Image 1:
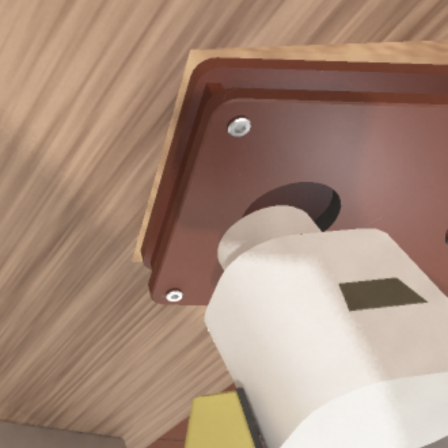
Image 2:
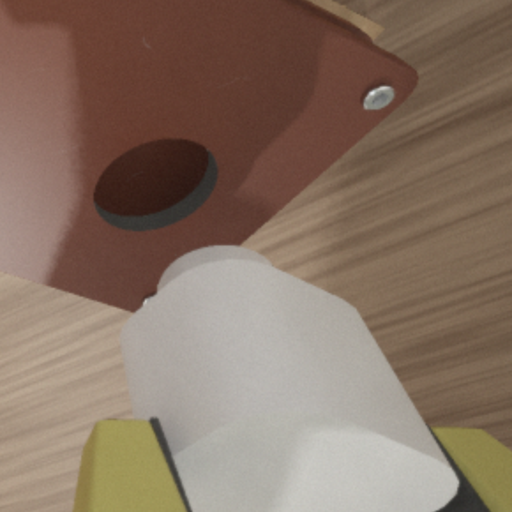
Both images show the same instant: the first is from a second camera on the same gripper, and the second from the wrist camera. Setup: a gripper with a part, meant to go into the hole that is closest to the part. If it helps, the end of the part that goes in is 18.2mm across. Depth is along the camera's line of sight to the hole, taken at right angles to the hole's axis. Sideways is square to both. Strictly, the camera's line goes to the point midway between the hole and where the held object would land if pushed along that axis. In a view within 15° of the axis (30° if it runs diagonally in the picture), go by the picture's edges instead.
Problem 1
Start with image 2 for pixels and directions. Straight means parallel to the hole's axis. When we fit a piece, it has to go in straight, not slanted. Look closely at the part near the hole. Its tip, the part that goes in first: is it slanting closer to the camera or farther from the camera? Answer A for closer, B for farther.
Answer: B

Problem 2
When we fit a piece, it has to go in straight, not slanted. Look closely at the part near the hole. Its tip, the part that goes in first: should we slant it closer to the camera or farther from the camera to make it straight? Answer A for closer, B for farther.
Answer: A

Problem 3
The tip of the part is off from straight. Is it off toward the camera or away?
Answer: away

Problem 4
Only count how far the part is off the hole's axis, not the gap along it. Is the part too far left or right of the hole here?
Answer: right

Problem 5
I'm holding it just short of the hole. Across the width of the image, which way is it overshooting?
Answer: To the right.

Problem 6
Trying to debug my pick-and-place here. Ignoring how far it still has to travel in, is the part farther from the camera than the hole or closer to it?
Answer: Farther

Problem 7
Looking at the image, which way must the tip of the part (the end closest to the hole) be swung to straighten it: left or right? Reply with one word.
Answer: left
